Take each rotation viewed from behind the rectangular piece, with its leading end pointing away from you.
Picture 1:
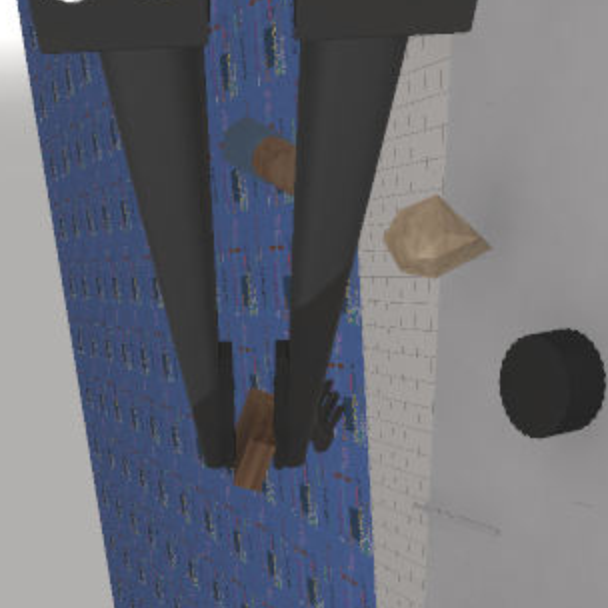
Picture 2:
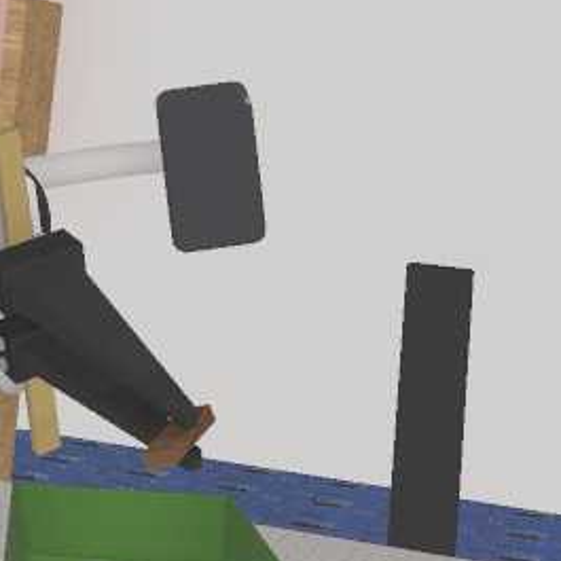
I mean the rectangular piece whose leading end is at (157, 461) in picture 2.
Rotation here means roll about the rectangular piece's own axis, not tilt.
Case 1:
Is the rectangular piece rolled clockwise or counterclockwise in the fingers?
Clockwise
